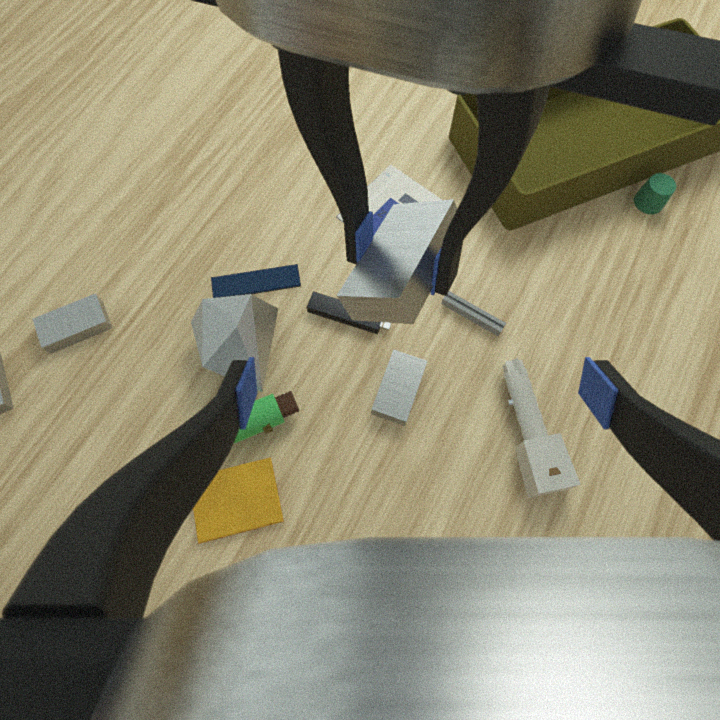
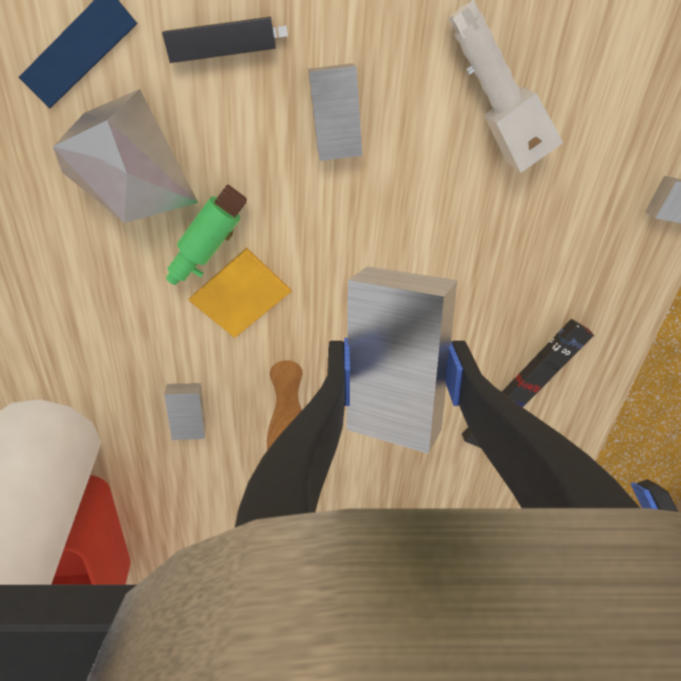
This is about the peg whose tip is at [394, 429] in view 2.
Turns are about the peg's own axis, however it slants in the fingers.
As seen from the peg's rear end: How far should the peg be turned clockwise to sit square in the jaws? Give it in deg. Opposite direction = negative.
-26
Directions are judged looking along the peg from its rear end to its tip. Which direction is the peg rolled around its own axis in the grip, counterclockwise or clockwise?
clockwise
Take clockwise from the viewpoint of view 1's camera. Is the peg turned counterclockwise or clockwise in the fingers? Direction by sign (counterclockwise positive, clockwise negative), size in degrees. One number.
+26
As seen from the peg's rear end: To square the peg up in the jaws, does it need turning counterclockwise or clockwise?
counterclockwise
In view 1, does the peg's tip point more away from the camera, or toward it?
toward
